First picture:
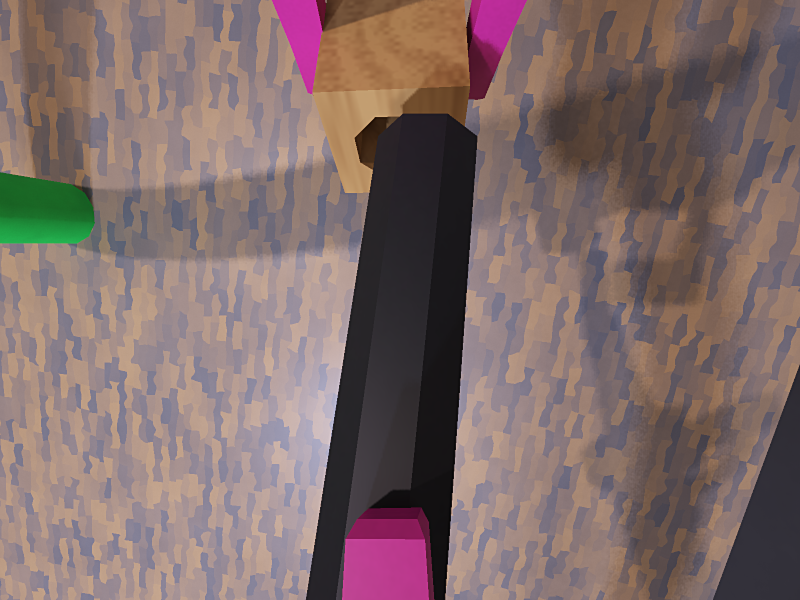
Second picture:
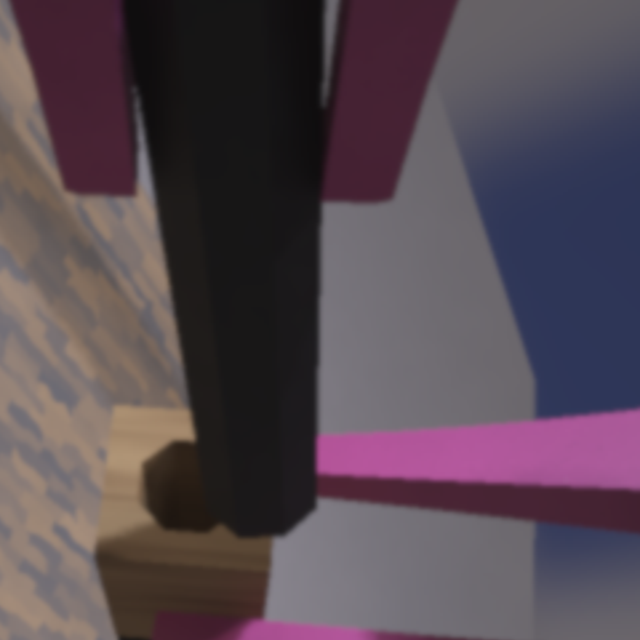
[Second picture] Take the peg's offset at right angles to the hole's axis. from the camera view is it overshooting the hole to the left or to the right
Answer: to the right

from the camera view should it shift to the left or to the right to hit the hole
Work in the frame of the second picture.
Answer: to the left

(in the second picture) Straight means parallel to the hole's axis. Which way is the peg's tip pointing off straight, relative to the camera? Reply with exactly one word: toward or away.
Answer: toward

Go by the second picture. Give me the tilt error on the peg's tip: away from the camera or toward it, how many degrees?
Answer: Toward the camera, 6°

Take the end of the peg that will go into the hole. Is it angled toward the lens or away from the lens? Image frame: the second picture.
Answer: Toward the lens

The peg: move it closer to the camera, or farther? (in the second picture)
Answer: Farther

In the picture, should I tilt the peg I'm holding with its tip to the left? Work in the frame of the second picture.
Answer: Yes
